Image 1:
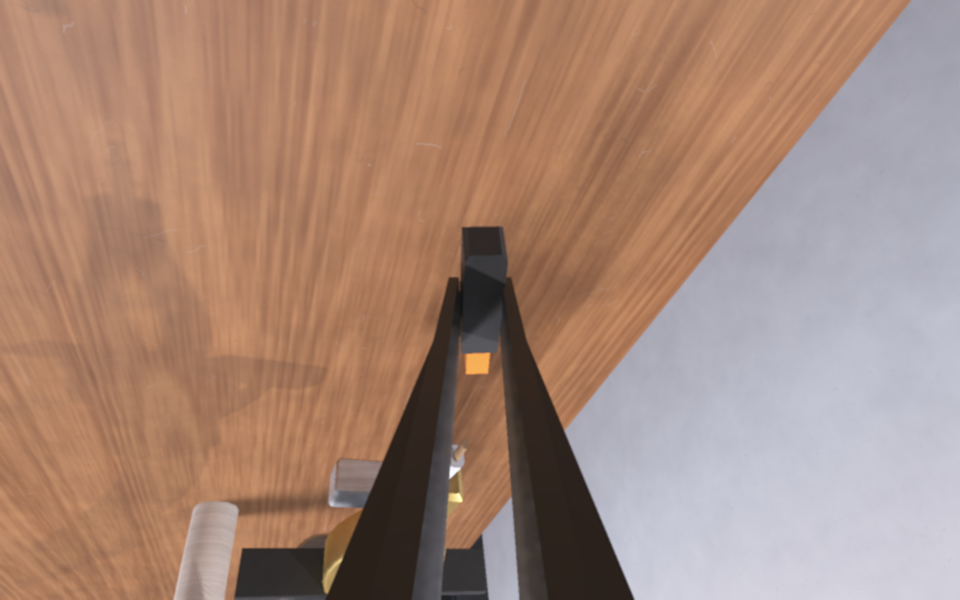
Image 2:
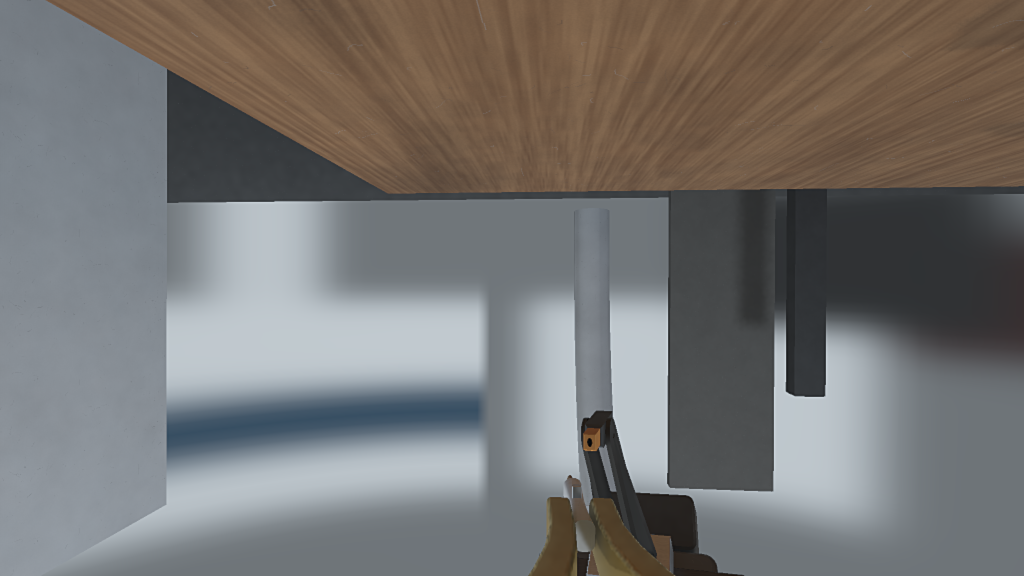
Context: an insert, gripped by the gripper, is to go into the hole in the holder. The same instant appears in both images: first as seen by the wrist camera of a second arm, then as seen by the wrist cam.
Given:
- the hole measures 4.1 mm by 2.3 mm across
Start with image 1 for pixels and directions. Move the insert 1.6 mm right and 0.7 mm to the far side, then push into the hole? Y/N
No. Swing the insert's back end 17° right and 2° to the far side, pivoting on its tip. Then make that move, and guide it straight in.
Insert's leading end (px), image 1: (465, 443)
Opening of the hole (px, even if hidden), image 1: (475, 362)
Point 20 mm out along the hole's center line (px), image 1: (473, 400)
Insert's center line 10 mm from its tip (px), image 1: (455, 456)
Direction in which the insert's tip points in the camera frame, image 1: [0.34, -0.61, -0.71]
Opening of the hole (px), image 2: (589, 442)
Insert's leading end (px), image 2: (569, 480)
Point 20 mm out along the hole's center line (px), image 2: (580, 455)
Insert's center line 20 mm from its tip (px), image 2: (575, 503)
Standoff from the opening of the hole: 47.8 mm
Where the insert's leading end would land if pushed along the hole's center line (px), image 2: (593, 443)
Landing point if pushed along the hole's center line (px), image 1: (469, 364)
